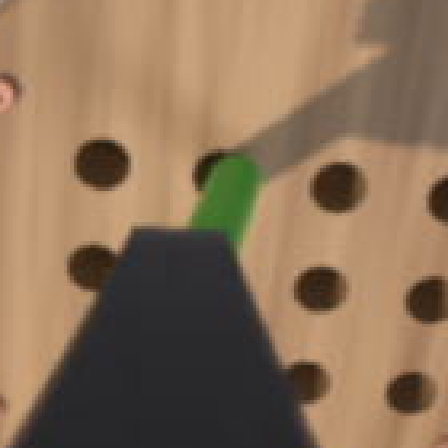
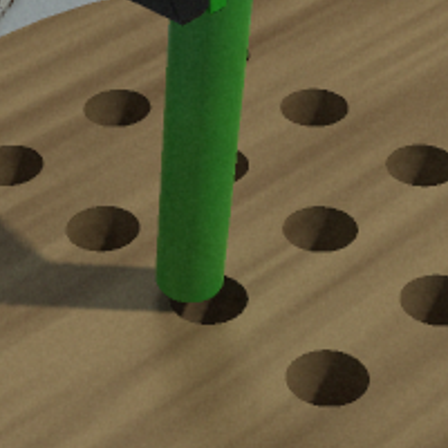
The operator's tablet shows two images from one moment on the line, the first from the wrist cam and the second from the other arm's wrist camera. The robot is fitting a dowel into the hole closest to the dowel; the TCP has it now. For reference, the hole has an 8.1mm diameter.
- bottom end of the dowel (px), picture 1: (236, 179)
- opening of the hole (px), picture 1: (221, 176)
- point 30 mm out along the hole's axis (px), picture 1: (224, 286)
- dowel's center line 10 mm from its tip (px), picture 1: (226, 204)
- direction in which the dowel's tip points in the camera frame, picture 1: [0.16, -0.28, 0.95]
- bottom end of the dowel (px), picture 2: (189, 276)
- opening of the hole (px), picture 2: (208, 298)
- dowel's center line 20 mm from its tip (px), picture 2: (200, 134)
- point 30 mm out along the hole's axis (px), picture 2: (205, 44)
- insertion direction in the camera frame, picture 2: [0.04, 0.74, 0.67]
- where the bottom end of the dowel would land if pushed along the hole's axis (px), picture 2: (189, 293)
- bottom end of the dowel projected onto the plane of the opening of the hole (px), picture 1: (236, 172)
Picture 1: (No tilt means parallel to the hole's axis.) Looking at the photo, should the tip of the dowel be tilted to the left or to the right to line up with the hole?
To the left.
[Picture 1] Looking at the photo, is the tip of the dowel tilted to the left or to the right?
To the right.
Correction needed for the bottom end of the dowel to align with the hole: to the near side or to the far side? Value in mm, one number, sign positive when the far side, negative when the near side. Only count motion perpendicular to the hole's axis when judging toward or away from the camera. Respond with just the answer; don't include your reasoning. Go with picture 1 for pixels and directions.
0.5
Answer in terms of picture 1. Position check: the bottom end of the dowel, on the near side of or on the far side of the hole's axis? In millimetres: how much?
near side, 0.5 mm
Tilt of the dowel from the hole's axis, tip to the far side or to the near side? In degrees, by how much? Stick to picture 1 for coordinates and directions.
far side, 5.2°
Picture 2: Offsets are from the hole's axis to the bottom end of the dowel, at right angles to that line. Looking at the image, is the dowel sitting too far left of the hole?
Yes
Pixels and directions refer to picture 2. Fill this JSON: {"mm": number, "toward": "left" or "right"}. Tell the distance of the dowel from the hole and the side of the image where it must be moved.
{"mm": 1.9, "toward": "right"}
